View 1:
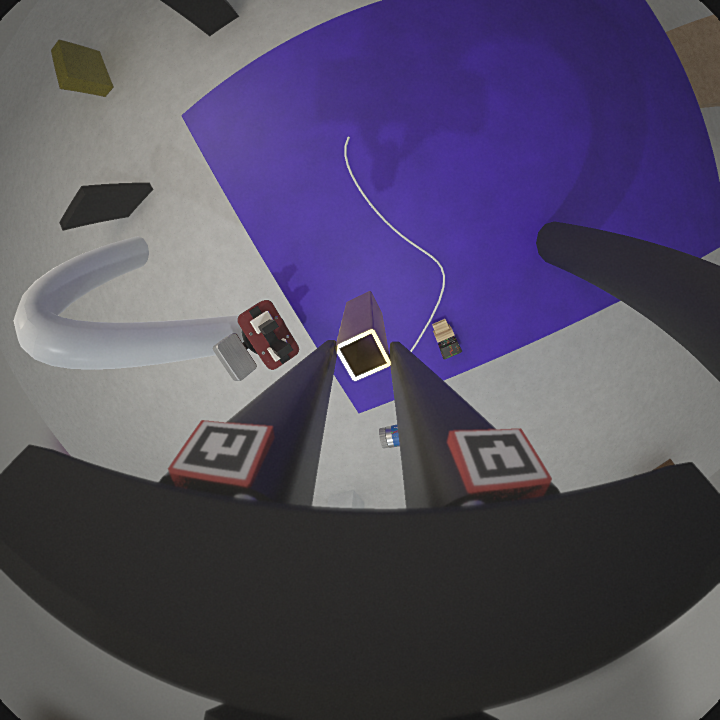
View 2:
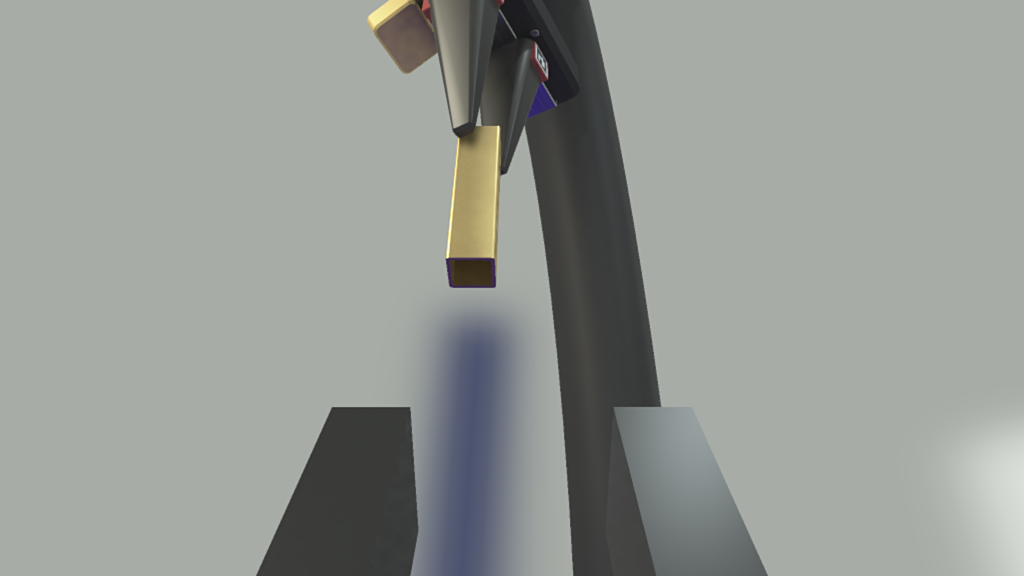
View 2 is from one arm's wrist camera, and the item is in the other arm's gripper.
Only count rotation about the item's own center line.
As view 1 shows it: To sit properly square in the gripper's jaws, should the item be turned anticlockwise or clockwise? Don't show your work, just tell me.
Clockwise
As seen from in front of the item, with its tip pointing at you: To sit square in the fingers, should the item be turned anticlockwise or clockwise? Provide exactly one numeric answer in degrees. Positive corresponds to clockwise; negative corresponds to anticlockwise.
-28
